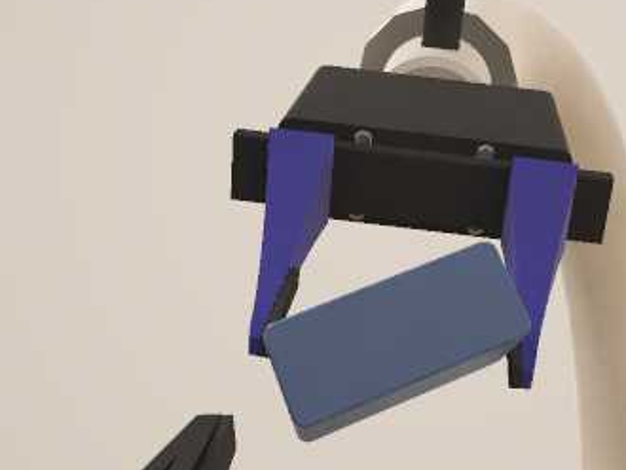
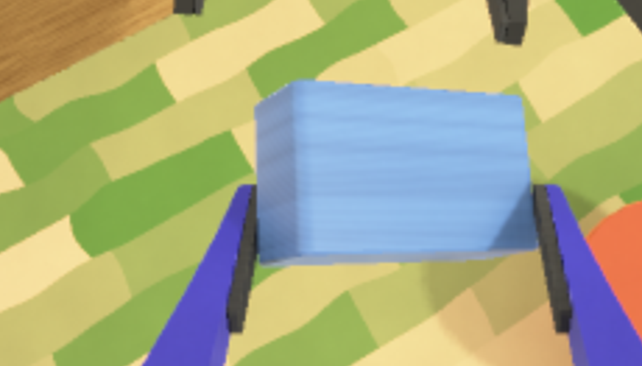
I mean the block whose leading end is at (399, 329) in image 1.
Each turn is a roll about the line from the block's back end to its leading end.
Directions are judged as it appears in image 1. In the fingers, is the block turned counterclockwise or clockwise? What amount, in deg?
30° counterclockwise
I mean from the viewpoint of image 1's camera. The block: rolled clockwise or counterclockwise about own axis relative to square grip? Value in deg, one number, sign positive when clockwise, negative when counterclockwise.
-30
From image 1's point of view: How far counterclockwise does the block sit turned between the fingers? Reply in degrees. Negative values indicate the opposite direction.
30
